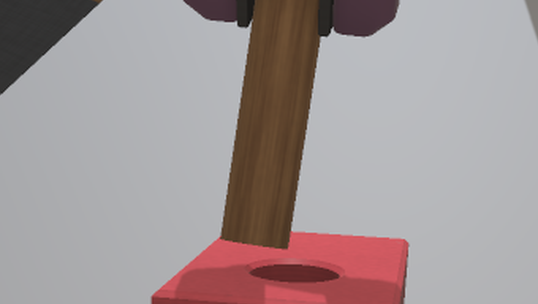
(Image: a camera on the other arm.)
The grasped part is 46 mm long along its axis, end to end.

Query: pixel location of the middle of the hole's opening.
(294, 269)
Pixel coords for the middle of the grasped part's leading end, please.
(254, 244)
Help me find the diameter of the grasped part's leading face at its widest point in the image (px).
68 px
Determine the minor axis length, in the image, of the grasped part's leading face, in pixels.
2 px
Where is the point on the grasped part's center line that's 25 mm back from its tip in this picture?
(289, 6)
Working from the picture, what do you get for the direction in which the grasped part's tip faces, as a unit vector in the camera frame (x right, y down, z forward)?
[-0.15, 0.98, 0.10]
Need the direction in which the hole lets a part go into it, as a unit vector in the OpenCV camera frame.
[-0.03, 0.96, 0.28]
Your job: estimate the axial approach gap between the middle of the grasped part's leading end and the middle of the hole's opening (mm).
2.9 mm
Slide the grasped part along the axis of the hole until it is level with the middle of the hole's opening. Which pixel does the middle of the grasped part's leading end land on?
(253, 270)
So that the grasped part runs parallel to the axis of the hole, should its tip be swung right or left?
Right
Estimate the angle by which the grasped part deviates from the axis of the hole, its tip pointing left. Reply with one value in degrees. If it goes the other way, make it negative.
7
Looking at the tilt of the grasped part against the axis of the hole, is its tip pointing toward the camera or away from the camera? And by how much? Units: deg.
Toward, 11°
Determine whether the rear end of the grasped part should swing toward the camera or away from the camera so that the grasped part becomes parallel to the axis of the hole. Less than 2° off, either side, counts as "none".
Toward
